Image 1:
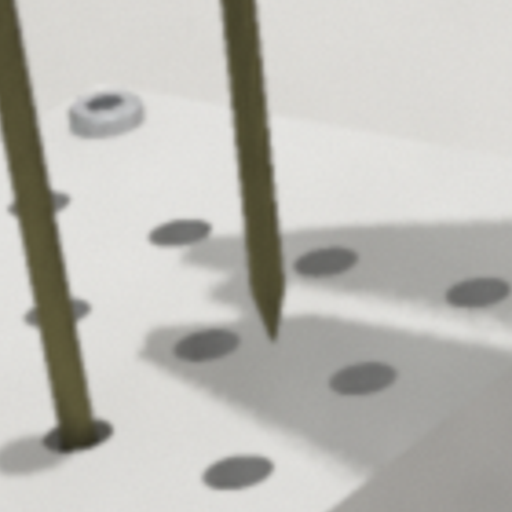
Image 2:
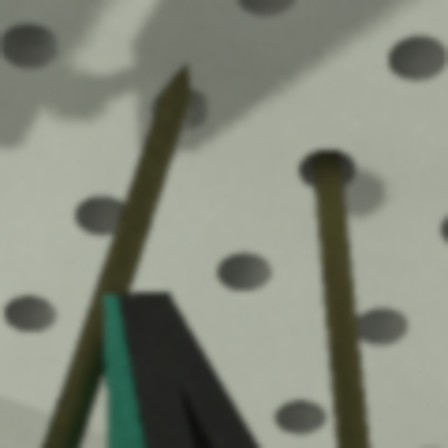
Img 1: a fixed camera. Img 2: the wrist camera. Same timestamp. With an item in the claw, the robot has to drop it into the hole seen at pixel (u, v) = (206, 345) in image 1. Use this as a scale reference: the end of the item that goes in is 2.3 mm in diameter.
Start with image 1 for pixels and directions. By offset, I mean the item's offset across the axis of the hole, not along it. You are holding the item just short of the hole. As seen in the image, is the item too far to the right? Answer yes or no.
Yes
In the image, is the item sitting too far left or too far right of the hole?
Right
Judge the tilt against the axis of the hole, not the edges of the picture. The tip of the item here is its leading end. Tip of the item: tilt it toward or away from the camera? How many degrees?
Away, 12°
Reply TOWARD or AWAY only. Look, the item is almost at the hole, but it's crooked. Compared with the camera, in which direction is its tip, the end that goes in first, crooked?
TOWARD
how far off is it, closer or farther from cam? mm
closer, 1.5 mm
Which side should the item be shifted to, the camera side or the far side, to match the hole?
The far side, 1.5 mm.
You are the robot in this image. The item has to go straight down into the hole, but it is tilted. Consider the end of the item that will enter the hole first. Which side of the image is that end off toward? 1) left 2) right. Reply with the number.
1
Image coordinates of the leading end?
(273,341)
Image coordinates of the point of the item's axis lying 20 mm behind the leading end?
(242,41)
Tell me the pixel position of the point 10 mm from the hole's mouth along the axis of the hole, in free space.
(183,208)
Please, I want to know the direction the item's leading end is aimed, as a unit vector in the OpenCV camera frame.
[0.05, 0.98, 0.20]
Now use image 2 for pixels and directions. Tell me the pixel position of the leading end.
(186,65)
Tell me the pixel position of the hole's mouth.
(180,109)
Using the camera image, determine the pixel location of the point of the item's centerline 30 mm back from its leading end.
(85,373)
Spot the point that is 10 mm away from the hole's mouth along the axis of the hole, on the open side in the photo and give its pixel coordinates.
(182,204)
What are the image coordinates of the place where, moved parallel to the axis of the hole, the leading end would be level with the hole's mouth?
(186,63)
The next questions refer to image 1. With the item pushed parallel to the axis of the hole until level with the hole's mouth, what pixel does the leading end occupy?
(273,343)
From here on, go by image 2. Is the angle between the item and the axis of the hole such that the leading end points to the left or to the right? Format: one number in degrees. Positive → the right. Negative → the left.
13
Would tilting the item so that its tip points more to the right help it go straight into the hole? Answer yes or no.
no
